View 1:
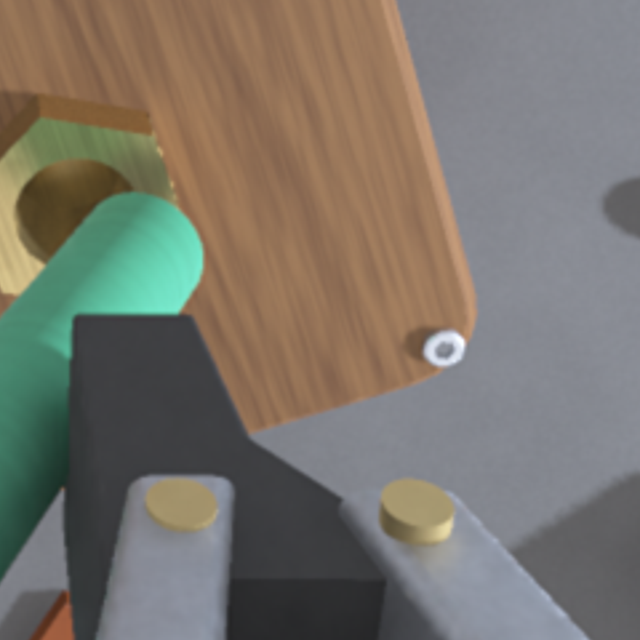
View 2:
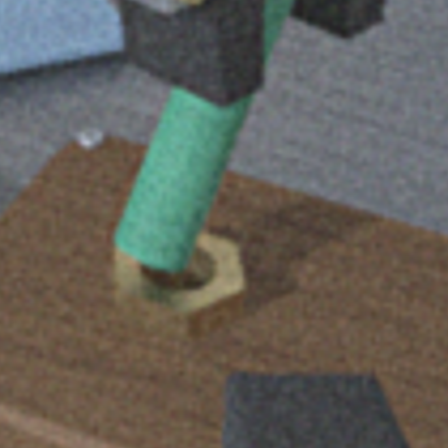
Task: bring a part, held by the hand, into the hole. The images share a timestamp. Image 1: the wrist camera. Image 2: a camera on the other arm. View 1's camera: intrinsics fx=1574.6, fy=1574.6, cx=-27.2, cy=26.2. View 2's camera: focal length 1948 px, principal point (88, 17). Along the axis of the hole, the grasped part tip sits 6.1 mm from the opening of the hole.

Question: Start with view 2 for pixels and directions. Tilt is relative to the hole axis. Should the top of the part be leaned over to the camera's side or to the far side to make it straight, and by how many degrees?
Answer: To the camera's side, 18 degrees.

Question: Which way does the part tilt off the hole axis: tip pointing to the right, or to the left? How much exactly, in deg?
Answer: Left, 17 deg

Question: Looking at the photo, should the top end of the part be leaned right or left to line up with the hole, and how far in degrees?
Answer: Left, 17°

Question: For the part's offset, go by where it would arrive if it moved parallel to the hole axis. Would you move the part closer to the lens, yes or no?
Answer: No

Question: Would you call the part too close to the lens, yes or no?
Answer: Yes
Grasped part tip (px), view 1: (142, 251)
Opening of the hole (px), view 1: (76, 215)
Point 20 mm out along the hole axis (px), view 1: (92, 312)
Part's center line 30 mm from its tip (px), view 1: (33, 393)
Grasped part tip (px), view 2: (150, 251)
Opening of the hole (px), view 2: (178, 267)
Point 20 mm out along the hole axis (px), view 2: (185, 171)
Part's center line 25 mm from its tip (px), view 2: (204, 116)
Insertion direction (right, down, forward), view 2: [-0.03, 0.85, 0.52]
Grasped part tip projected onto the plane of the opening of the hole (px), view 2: (149, 280)
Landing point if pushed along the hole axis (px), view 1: (135, 223)
